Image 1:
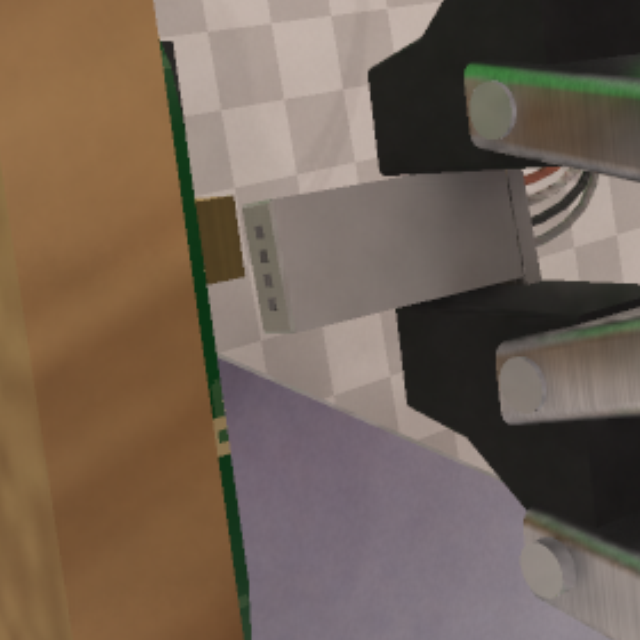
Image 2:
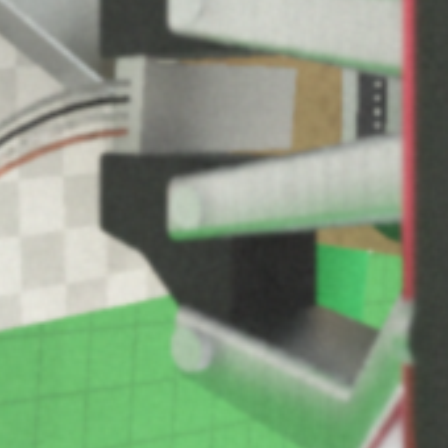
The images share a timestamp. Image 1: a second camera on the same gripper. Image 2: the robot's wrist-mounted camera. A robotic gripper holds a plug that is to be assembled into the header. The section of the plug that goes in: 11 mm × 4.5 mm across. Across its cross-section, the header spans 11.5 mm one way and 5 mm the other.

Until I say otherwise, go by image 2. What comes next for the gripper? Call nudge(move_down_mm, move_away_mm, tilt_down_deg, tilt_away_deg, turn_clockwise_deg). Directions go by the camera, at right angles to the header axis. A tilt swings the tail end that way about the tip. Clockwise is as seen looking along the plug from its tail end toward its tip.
nudge(-0.3, -3.9, 0, 0, -4)
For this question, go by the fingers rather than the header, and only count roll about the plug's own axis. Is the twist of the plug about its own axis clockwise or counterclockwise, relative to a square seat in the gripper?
clockwise
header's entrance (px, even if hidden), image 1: [130, 309]
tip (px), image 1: [265, 268]
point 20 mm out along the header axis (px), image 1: [343, 263]
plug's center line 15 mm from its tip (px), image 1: [403, 239]
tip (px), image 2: [281, 107]
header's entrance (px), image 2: [371, 104]
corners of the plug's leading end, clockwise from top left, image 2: [271, 66], [297, 68], [291, 148], [266, 144]
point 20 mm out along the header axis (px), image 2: [280, 104]
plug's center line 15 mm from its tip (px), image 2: [205, 107]
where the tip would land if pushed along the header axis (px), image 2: [348, 107]
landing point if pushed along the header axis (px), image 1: [105, 302]
